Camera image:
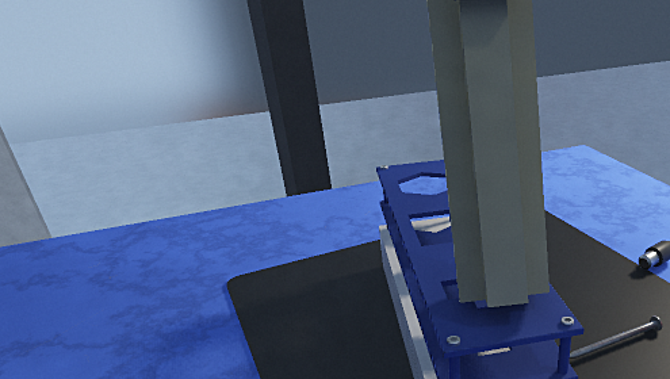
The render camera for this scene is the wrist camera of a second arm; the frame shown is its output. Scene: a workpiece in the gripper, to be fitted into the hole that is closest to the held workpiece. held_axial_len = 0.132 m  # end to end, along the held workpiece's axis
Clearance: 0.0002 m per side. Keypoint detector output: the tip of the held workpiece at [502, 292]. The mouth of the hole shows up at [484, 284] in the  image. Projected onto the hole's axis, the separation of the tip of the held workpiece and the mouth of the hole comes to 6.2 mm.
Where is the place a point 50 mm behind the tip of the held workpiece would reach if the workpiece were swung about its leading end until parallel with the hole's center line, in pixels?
[504, 189]
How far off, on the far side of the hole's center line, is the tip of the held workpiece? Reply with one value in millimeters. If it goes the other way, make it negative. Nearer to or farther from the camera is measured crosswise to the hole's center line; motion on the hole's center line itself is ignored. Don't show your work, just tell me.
-17
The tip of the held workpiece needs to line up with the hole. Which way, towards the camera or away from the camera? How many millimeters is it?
Away, 17 mm
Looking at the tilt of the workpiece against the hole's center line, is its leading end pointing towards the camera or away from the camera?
Towards
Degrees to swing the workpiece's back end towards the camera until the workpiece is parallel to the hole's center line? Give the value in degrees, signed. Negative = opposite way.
+16
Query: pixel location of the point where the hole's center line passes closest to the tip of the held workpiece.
[484, 273]
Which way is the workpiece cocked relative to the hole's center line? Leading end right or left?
Right
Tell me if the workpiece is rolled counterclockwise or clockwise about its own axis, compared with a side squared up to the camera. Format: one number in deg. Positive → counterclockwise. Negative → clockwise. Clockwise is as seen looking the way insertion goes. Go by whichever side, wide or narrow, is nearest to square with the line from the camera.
+6
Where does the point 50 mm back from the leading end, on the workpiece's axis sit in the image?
[493, 182]
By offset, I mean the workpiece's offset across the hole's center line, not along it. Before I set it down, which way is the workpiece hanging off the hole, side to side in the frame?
Right
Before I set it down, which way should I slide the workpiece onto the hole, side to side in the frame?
Left
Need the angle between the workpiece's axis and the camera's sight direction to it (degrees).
73 degrees
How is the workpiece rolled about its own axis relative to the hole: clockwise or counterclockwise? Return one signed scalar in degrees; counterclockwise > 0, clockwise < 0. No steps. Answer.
-10
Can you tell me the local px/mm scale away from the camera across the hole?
1.1
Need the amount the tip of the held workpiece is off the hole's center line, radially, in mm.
19 mm
